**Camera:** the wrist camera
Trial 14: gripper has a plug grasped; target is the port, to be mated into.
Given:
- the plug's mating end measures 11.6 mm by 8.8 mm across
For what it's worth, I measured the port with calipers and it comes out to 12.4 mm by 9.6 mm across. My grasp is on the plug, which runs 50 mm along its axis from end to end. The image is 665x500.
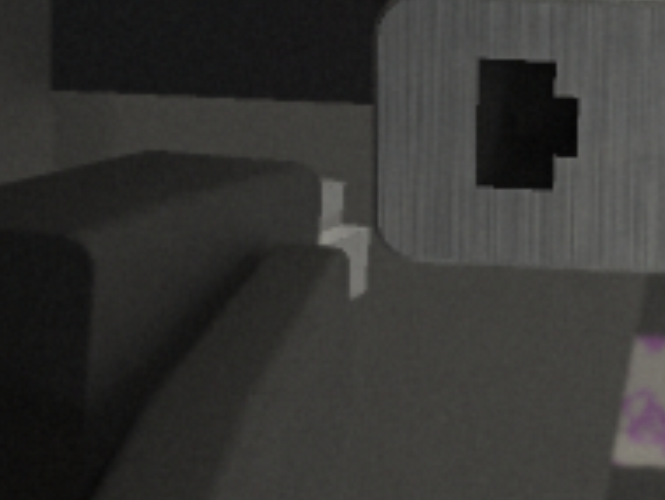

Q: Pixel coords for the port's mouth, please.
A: [515, 124]
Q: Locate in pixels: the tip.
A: [296, 253]
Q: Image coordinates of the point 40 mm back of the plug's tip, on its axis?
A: [51, 349]
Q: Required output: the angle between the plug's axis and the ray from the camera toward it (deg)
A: 22°
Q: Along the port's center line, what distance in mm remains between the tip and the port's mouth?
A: 43.8 mm
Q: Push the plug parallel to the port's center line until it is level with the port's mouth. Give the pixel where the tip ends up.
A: [454, 136]
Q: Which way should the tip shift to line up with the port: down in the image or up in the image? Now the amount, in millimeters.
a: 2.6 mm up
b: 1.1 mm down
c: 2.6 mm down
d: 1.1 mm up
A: d
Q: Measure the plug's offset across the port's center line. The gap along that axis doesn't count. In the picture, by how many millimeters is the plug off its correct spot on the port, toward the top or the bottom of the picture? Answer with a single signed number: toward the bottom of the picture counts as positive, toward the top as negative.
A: +1.1 mm
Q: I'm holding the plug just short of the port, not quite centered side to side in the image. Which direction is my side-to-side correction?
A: Rightward.
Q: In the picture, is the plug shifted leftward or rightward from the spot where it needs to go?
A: It's shifted leftward.
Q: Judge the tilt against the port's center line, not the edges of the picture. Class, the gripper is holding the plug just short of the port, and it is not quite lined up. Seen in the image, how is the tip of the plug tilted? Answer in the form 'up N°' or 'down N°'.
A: down 6°
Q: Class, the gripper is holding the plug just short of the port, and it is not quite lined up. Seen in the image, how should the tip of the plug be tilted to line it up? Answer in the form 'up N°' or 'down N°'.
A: up 6°
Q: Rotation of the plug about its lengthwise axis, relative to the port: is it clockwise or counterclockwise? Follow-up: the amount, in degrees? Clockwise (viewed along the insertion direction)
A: clockwise, 2°
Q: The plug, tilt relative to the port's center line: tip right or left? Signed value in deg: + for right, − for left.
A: 1
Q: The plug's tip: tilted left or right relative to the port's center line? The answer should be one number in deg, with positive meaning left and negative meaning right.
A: -1
